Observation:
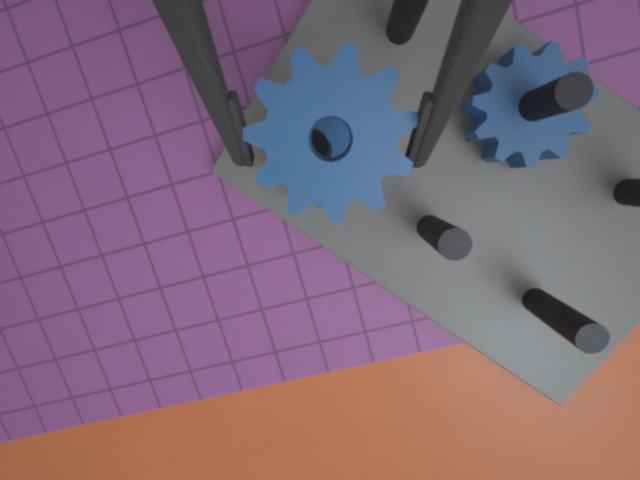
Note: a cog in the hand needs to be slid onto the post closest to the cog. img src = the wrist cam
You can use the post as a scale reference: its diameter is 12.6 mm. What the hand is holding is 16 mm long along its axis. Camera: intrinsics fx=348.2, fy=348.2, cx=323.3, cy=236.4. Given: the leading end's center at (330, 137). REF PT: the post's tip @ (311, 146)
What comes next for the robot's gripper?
Tilt the cog's rear end 2.9° left and 7.6° up in the image, pivoting on its leading end. Shift the cog 8 mm left and 2 mm down in the image. Then slide it straight on.
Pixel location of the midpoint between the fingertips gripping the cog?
(329, 162)
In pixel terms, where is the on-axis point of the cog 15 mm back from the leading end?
(330, 139)
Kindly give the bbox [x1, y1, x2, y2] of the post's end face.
[294, 128, 328, 163]
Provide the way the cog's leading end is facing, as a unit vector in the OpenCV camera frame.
[0.02, -0.31, 0.95]
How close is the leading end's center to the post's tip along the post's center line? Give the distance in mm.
Can't tell exactly from nearly end-on: roughly 1 to 15 mm. A look from the side would settle it.
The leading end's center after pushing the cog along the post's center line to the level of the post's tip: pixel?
(332, 140)
